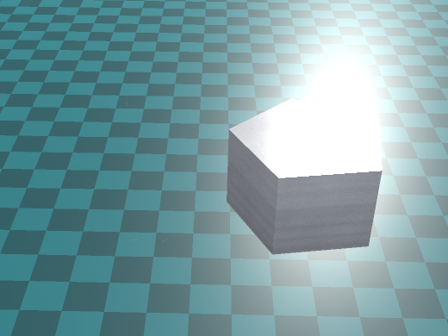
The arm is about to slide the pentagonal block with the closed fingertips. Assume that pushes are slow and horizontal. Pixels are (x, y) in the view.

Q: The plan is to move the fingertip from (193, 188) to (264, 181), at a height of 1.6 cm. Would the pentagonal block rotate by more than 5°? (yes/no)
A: no
